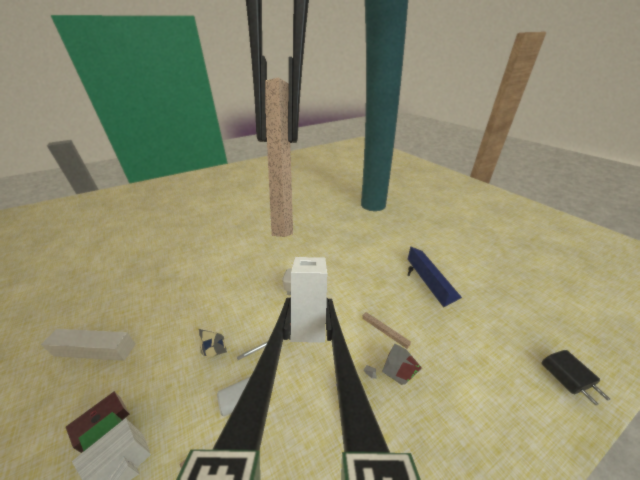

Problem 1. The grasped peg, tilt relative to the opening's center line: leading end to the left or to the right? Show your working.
Leading end at (282, 235)
50 mm back along its center line: (278, 144)
If it were straight, that would be at (282, 144)
The difference has a component of 3.3 px to the left
At about 1.86 px/mm, that's 3.3 / 1.86 = 1.8 mm
Its rear end leans asin(1.8 / 50) = 2° that way, so its leading end points to the right
Answer: Right
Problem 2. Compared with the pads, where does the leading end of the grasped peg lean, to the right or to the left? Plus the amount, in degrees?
Right, 2°
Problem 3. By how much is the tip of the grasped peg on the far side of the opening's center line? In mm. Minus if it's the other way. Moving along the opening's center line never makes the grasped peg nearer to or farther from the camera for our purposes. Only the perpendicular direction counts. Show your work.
Leading end at (282, 235), opening at (308, 263)
Gap along the axis ≈ 16.2 mm
Pushed straight in, it lands at (282, 262)
Its miss has a component of 1.0 px further from the camera
Scale that way ≈ 0.49 px/mm
Offset = 1.0 / 0.49 = 2.0 mm
Answer: 2.0
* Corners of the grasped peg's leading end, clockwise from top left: (271, 235), (280, 233), (293, 234), (284, 237)
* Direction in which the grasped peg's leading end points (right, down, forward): [0.01, 0.98, 0.21]
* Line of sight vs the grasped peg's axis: 79°
